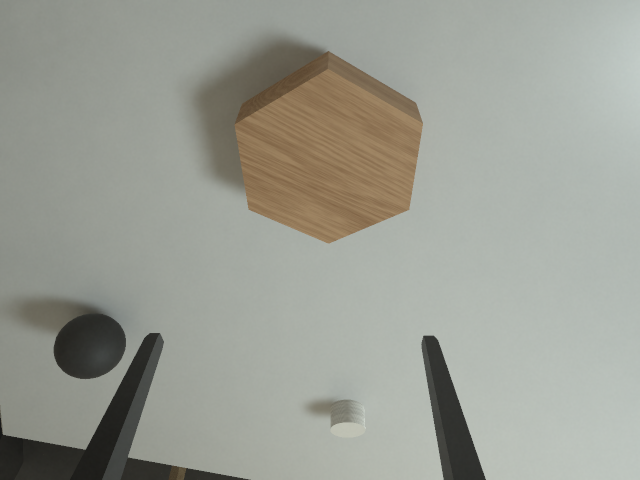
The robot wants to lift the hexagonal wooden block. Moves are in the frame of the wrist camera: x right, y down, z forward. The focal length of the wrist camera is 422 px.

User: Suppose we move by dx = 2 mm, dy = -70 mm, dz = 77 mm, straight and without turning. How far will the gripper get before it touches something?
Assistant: About 100 mm

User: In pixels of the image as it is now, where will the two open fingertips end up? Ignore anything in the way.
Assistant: (232, 136) and (384, 136)
